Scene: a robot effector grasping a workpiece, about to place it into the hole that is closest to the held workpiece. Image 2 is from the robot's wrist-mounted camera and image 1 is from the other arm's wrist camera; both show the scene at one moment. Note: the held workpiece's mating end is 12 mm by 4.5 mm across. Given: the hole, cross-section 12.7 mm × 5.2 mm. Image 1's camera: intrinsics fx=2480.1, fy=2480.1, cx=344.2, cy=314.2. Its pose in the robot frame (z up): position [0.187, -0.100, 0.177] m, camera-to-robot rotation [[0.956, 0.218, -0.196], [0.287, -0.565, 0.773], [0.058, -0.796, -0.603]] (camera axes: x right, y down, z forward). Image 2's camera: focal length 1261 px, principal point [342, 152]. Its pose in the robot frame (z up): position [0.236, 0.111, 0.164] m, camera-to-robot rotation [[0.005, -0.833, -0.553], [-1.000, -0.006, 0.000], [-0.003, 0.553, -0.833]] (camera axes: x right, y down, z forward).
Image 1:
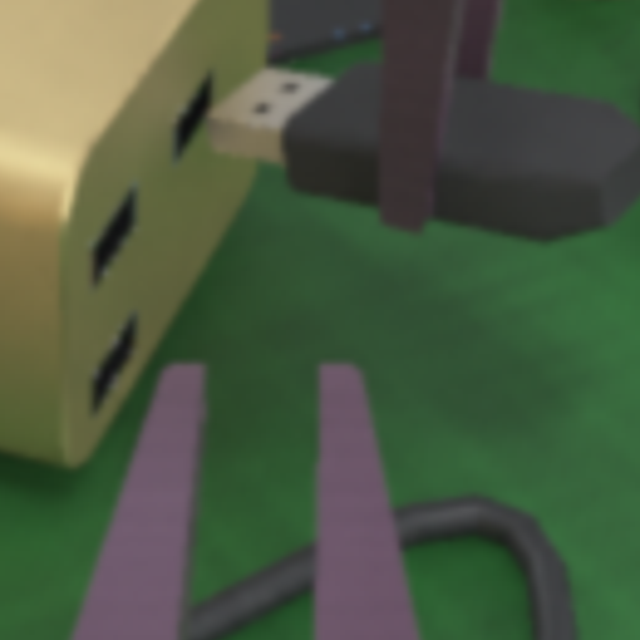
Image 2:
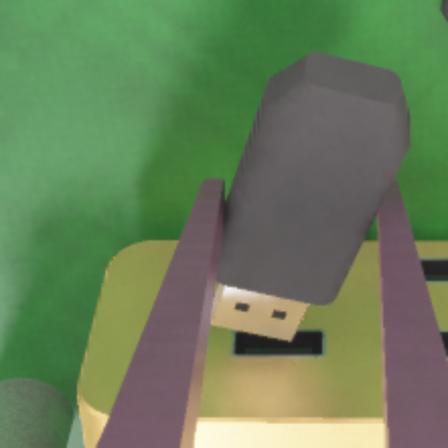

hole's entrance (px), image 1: [192, 117]
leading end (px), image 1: [238, 108]
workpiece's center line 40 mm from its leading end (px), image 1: [549, 166]
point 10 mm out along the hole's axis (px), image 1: [278, 135]
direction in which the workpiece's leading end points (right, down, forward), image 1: [-0.83, -0.19, 0.53]
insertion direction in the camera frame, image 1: [-0.96, -0.22, 0.20]
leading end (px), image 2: [252, 321]
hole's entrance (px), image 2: [278, 343]
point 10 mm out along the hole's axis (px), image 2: [277, 289]
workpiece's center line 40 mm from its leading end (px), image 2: [331, 132]
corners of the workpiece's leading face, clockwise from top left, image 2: [212, 299], [293, 316], [291, 342], [209, 325]
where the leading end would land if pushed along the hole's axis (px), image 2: [253, 342]
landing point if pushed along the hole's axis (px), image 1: [203, 101]

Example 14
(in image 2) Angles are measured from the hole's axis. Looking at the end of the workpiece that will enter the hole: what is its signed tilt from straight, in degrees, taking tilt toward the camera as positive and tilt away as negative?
-14°

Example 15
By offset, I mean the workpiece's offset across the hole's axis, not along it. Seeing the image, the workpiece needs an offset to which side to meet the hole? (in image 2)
The right

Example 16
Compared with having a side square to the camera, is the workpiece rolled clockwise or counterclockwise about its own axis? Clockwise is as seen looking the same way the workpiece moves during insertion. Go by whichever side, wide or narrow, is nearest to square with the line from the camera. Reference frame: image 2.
counterclockwise
